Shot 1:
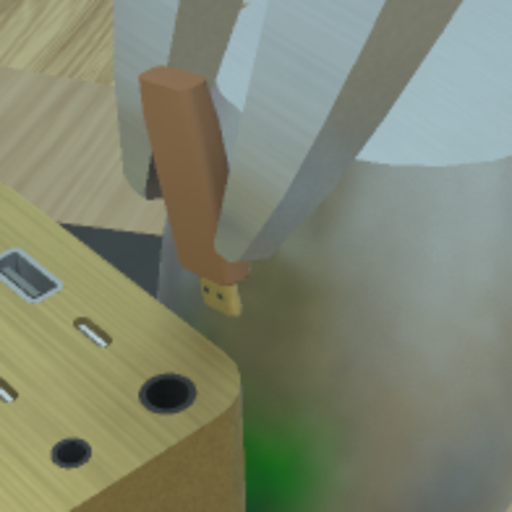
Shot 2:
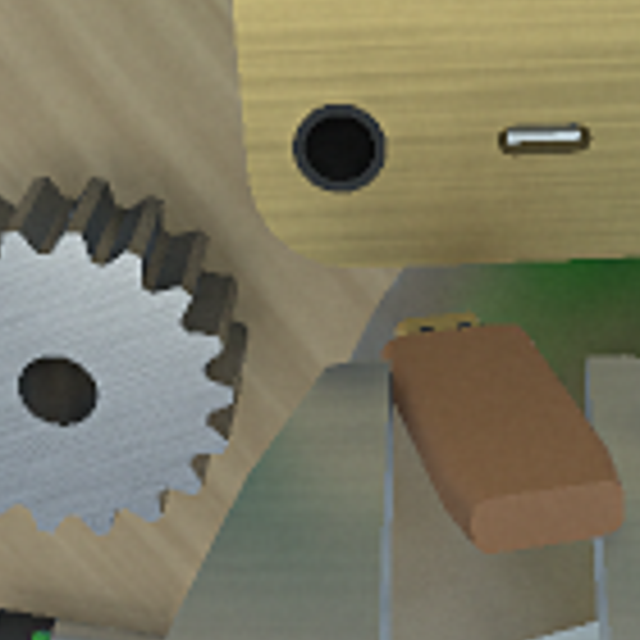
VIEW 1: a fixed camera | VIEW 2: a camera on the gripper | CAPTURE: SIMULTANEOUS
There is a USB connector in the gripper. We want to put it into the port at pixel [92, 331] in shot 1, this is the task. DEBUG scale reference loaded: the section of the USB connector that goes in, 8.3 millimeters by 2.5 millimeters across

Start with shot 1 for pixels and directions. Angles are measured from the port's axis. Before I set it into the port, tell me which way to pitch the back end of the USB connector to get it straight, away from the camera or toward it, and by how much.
Toward the camera by 12°
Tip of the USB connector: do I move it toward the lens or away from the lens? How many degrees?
Away from the lens, 12°
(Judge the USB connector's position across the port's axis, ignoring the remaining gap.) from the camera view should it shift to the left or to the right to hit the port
to the left
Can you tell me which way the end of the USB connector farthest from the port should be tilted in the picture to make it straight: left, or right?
Right
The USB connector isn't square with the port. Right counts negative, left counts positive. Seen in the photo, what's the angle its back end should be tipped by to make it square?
-8°
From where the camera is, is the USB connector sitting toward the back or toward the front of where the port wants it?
back
